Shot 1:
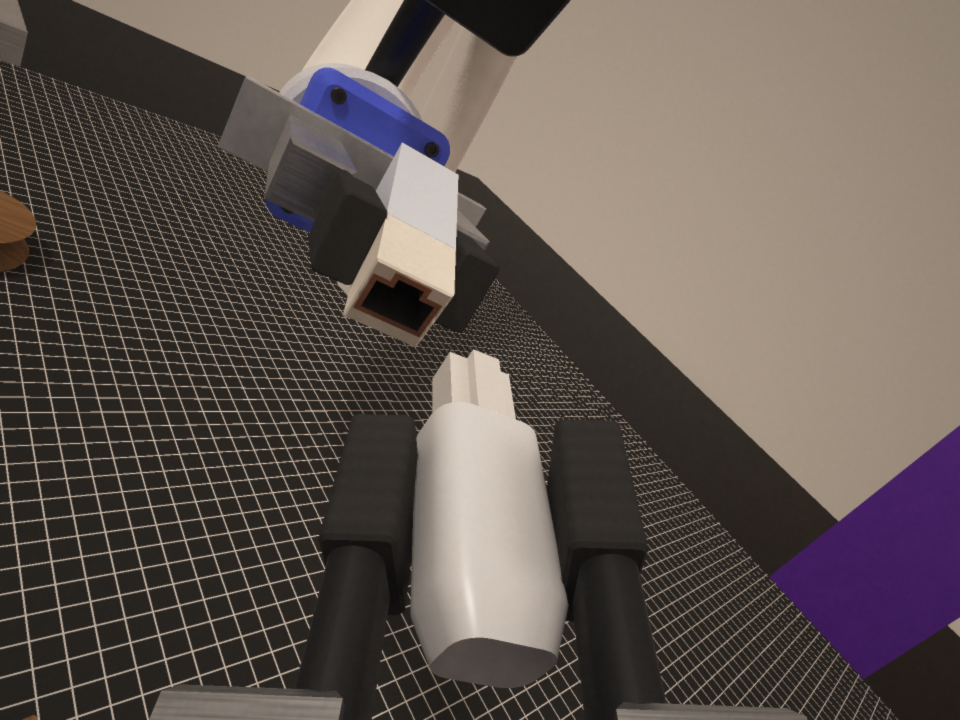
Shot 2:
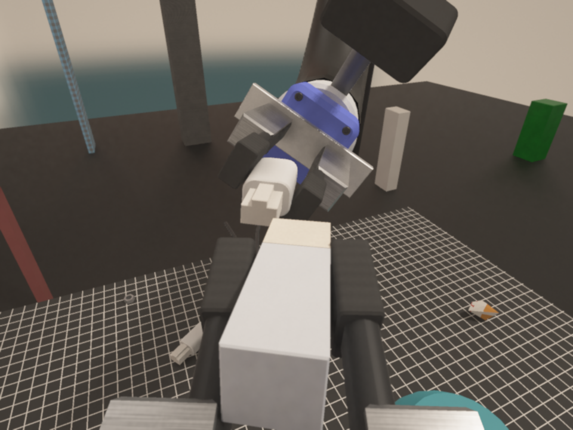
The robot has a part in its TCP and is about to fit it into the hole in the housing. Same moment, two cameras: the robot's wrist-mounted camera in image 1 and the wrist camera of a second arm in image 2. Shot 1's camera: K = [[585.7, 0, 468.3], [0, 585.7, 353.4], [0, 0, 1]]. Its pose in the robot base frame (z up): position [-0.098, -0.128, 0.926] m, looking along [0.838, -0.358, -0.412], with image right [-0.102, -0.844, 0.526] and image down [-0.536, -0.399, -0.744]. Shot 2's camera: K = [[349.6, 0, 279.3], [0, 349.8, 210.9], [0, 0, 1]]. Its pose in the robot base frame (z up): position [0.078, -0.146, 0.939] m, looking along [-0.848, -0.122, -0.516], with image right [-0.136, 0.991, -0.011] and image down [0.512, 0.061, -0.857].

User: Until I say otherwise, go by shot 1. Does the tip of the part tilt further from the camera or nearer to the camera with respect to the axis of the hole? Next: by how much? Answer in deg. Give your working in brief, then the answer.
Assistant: If it were straight, the part would be seen about 44° from end-on
It's seen about 41° from end-on
Its rear end leans 44 - 41 = 3° nearer to the camera, so its tip points further from the camera
Final answer: 3 degrees further
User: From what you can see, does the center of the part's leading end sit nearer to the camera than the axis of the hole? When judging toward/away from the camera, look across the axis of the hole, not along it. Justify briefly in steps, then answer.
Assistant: Shot 1: tip at (470, 375), hole at (397, 306)
Shot 2: tip at (258, 216), hole at (300, 244)
Let g be the gap along the axis, d the offset away from shot 1's camera, and s the offset to the right in shot 1
s ≈ 14.0 mm
In shot 1 it looks 9.9 mm out along the axis: 0.62 g + 0.78 d - 0.08 s = 9.9
In shot 2 it looks 6.3 mm out along the axis: 0.43 g - 0.85 d + 0.3 s = 6.3
Solving: g = 12.8 mm, d = 4.0 mm
Final answer: No
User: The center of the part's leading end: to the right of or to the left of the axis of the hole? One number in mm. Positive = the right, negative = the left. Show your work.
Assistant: Tip at (470, 375), hole at (397, 306)
Gap along the axis ≈ 12.8 mm
Pushed straight in, it lands at (470, 328)
Its miss has a component of 74.5 px to the right
Scale that way ≈ 5.31 px/mm
Offset = 74.5 / 5.31 = 14.0 mm
Final answer: 14.0
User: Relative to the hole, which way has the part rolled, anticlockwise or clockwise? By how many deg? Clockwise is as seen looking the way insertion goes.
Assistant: 3 degrees anticlockwise
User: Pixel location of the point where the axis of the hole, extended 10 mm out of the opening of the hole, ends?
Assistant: (392, 341)
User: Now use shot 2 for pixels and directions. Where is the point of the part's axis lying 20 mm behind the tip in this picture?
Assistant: (268, 193)
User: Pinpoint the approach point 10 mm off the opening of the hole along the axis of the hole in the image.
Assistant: (302, 230)
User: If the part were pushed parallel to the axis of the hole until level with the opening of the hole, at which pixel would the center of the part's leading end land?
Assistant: (249, 232)
